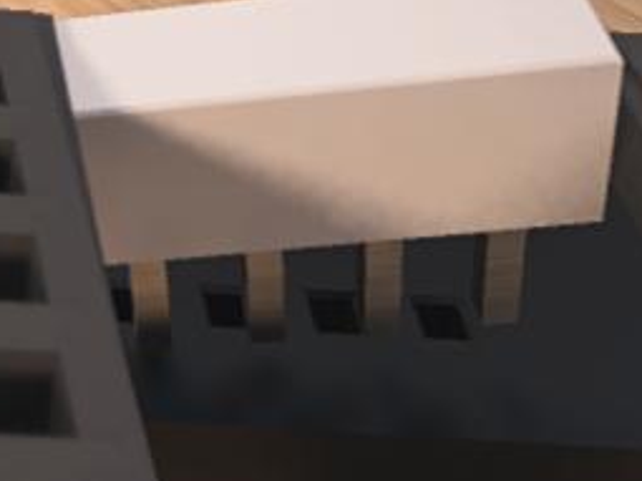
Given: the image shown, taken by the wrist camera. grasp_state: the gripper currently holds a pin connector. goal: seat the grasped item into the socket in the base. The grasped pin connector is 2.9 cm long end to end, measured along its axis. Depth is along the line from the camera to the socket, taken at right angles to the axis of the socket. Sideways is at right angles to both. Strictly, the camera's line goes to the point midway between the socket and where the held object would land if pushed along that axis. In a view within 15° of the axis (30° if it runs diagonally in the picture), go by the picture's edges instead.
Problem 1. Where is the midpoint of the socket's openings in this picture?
[284, 309]
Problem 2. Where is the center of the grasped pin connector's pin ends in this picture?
[320, 323]
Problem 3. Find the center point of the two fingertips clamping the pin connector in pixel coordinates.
[306, 55]
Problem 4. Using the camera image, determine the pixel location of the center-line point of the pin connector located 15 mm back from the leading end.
[319, 185]
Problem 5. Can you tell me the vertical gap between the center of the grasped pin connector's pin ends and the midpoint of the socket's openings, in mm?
4.1 mm
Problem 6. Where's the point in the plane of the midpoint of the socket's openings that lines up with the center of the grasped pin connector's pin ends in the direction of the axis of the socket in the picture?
[309, 359]
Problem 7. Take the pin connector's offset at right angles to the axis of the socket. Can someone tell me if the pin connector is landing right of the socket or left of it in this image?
It's landing right of it.
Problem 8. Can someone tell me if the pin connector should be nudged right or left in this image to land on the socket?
It should be nudged left.
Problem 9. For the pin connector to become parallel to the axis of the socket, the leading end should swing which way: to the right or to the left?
left
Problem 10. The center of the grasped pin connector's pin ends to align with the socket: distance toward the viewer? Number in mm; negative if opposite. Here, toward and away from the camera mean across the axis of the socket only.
-3.8
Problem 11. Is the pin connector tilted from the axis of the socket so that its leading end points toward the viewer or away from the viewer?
away
